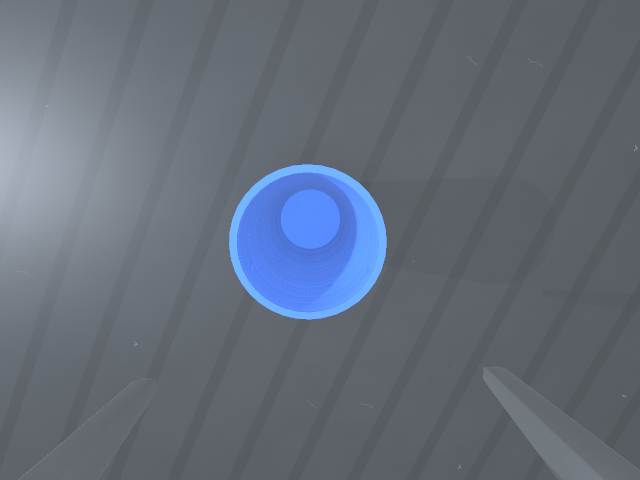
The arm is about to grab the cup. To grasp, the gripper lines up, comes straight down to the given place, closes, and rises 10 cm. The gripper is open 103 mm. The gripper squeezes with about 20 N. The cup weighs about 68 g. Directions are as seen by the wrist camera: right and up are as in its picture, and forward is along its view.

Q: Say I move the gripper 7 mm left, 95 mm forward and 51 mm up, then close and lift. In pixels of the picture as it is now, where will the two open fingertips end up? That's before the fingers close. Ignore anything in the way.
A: (218, 230) and (398, 225)

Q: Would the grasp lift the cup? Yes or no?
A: Yes
